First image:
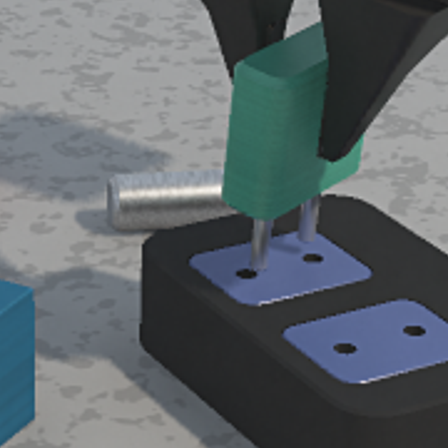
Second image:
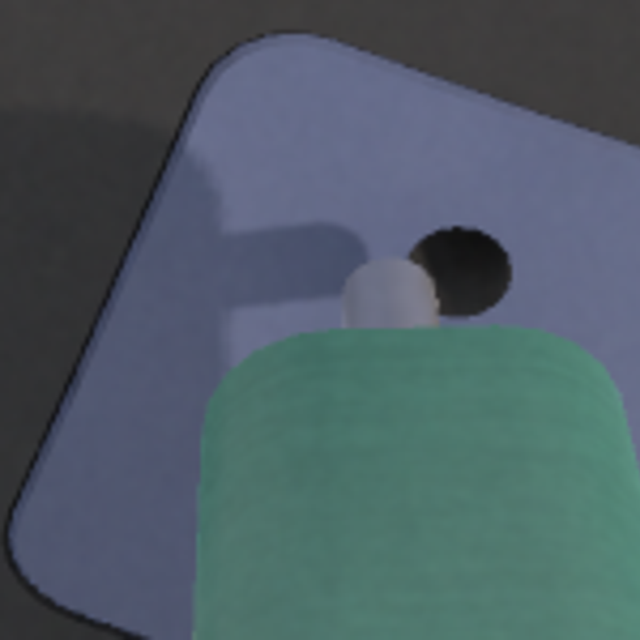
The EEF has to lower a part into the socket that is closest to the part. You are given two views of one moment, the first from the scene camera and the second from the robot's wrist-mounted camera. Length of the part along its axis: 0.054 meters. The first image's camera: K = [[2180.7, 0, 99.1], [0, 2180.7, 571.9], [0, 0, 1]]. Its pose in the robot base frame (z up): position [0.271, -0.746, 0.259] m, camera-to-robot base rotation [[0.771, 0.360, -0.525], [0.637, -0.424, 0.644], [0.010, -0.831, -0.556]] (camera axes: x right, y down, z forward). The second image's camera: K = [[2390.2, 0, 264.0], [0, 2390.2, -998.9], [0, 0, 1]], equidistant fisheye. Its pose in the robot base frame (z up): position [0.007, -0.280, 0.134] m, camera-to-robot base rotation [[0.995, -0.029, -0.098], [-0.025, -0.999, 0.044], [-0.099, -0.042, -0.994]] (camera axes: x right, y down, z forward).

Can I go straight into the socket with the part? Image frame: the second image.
Not yet. Swing the part's rear end 6 degrees to the left and 2 degrees toward the viewer, pivoting on its leading end. Twist it 21 degrees clockwise, as seen from its rear end. Then guide it straight in.

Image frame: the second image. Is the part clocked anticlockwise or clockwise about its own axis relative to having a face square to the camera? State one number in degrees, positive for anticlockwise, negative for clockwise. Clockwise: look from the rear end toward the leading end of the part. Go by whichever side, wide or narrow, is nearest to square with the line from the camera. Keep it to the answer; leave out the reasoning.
-5

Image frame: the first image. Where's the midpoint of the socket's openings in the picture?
(280, 266)

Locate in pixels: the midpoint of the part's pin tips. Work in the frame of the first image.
(282, 253)

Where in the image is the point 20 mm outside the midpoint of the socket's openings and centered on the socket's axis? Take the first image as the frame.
(284, 189)

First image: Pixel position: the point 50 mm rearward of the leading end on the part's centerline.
(306, 62)

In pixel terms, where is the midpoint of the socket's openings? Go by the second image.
(385, 420)

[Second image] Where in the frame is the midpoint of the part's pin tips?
(384, 449)

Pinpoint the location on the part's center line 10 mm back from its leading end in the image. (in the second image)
(394, 567)

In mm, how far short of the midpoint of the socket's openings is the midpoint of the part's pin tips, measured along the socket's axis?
3.4 mm

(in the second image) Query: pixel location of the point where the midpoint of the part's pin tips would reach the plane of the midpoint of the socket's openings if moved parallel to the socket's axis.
(388, 415)

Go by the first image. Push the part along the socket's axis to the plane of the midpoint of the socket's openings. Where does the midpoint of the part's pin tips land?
(281, 265)

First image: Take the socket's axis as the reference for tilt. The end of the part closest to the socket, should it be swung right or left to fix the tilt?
It should be swung right.

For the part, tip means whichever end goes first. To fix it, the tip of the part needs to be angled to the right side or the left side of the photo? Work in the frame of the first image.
It needs to be angled to the right side.

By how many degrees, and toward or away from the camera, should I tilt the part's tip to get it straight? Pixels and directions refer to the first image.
5 degrees, toward the camera.

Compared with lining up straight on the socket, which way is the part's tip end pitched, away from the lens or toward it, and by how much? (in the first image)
Away from the lens, 5°
